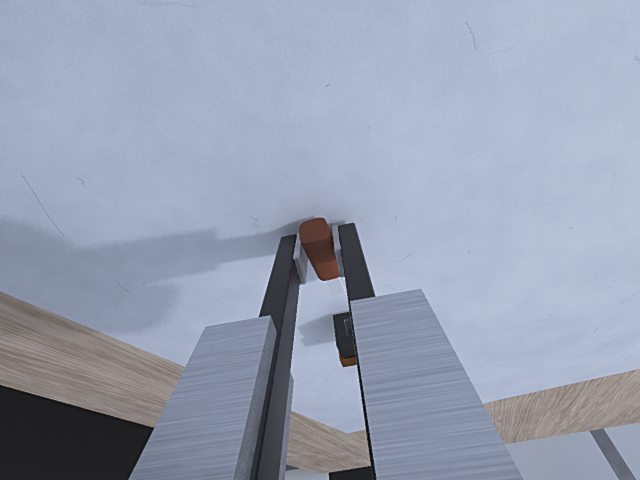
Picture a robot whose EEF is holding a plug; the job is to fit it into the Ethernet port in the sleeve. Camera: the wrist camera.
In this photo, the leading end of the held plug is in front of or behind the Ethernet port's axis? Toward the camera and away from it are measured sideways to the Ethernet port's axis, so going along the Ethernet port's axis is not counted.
Behind

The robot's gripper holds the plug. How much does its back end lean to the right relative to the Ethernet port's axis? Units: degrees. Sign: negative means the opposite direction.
-3.5

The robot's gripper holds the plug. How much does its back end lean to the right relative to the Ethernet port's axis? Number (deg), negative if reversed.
-3.5

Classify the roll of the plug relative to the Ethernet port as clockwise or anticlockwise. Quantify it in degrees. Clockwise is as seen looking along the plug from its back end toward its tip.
0.0 degrees
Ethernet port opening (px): [350, 326]
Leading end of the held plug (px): [337, 284]
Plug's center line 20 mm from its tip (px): [327, 262]
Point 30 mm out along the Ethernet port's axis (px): [342, 301]
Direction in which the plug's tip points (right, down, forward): [0.29, 0.66, 0.70]
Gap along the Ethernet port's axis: 42.7 mm
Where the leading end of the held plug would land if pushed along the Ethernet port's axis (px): [349, 322]
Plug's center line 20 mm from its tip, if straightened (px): [329, 261]
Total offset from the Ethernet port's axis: 3.0 mm
